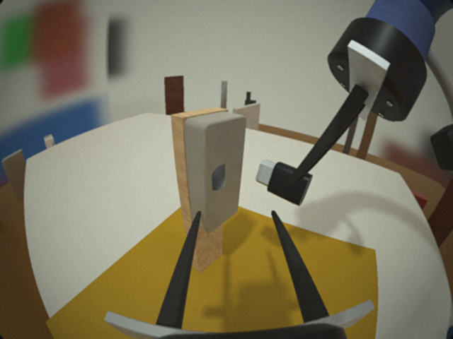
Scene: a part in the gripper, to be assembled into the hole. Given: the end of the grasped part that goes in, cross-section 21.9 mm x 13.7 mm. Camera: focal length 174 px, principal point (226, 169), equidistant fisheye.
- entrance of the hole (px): (218, 178)
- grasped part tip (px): (260, 170)
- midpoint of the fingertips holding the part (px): (289, 185)
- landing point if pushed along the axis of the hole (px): (250, 166)
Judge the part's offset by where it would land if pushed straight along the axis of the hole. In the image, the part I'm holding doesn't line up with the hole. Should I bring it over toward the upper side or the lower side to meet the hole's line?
lower
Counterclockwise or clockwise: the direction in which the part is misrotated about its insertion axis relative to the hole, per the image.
clockwise
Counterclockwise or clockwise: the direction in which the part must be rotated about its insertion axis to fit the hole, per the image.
counterclockwise
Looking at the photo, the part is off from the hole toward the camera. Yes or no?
No
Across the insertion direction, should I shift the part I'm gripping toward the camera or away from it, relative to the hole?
I should shift it toward the camera.
